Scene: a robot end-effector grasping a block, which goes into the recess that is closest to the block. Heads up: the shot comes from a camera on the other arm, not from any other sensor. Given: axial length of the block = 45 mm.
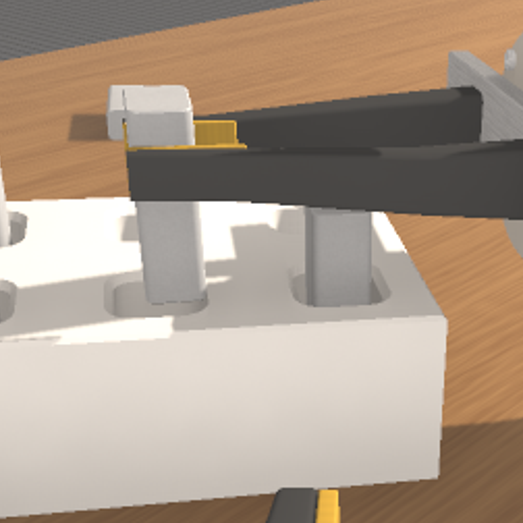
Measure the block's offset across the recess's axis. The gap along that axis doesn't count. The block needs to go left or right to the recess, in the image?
Left
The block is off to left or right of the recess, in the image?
Right
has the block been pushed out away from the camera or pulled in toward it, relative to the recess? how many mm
pulled in toward the camera, 2 mm
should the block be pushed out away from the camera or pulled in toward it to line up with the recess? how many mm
pushed out away from the camera, 2 mm
